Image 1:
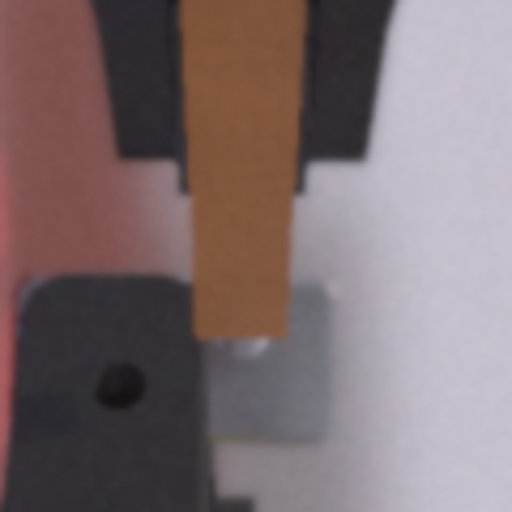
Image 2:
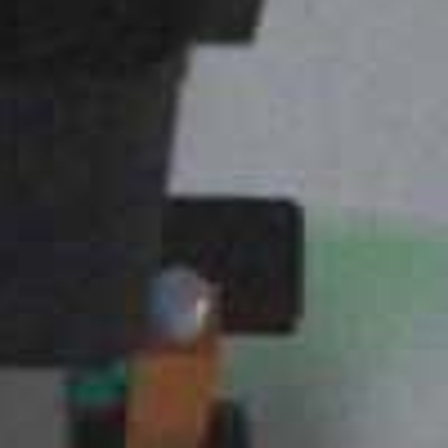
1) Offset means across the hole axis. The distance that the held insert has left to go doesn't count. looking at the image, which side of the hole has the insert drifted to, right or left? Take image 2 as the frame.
right
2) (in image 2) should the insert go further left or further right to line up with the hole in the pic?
further left
